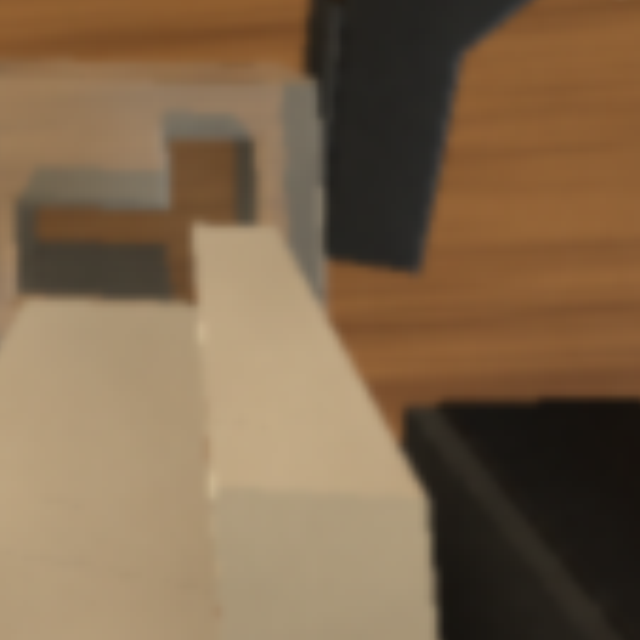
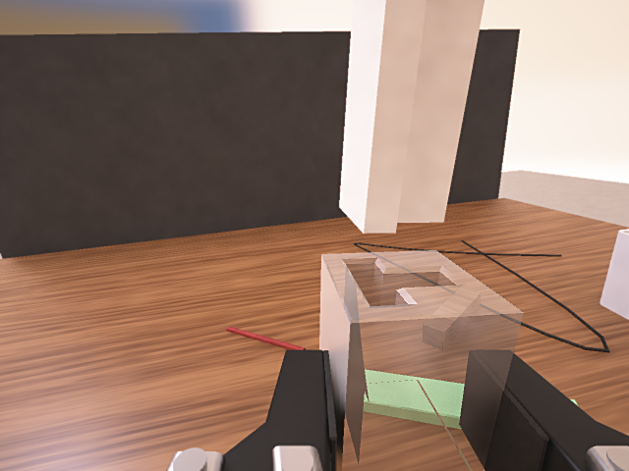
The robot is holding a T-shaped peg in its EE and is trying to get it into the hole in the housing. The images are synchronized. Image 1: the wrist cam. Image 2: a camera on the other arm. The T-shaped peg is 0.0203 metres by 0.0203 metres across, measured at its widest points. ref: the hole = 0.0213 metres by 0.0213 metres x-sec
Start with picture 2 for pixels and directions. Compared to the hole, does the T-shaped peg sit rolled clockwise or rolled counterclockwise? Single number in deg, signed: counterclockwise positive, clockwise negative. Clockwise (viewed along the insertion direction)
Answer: 1
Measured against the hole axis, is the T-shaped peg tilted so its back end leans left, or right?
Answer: right
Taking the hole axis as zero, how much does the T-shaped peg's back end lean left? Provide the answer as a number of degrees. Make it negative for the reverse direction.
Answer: -2
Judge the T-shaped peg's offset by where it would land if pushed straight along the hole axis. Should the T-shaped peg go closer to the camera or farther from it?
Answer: Closer
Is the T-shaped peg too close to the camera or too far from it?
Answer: Too far
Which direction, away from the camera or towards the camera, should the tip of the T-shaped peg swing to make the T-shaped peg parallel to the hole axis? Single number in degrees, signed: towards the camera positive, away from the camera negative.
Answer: 1
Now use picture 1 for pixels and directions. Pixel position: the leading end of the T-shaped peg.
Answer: x=154, y=347
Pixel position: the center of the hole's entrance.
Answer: x=135, y=256
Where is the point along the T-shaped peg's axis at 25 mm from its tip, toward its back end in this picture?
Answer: x=149, y=400
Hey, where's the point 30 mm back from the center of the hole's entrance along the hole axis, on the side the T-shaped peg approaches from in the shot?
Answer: x=135, y=309
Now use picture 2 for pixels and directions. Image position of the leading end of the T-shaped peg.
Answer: x=393, y=218
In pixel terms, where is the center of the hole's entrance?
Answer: x=403, y=276
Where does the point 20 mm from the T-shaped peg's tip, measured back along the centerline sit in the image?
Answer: x=405, y=124
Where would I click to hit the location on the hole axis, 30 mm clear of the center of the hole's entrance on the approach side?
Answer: x=420, y=134
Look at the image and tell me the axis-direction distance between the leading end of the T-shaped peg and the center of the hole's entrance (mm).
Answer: 11.9
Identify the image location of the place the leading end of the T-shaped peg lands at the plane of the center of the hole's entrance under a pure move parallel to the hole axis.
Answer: x=388, y=266
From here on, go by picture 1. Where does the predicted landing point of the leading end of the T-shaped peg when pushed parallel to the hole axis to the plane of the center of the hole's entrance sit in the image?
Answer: x=152, y=323
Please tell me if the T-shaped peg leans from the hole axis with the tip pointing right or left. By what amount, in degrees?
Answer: 1° right
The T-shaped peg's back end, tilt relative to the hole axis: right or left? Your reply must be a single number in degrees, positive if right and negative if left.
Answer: -1
